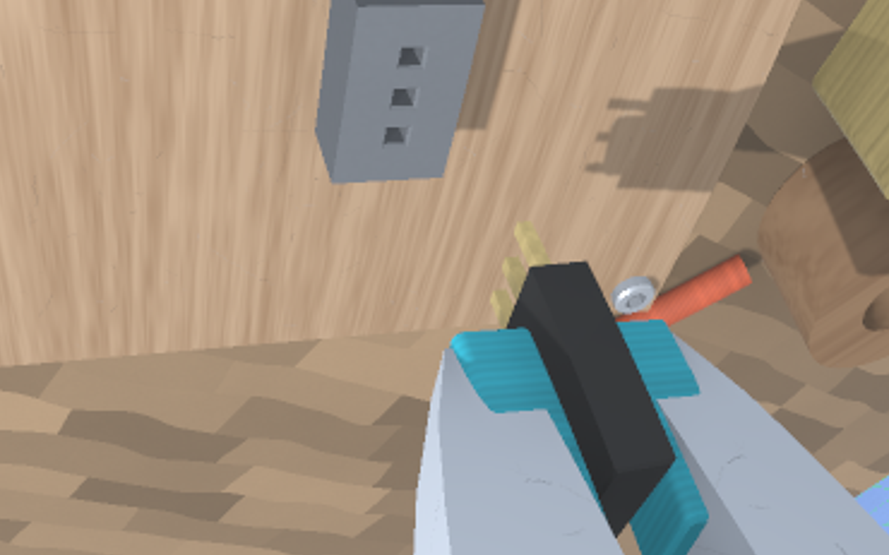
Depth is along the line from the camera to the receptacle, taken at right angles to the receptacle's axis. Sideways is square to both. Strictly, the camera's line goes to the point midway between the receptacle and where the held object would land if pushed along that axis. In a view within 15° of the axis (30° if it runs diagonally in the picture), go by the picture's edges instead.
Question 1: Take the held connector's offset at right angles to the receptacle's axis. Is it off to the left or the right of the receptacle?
right
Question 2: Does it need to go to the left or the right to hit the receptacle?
left
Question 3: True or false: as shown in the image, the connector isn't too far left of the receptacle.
True
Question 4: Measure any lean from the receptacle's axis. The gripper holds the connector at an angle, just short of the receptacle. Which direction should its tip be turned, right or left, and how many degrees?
Right, 2.1 degrees
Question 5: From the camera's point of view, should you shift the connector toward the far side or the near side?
The near side
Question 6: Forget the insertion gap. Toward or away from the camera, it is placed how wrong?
Too far away from the camera
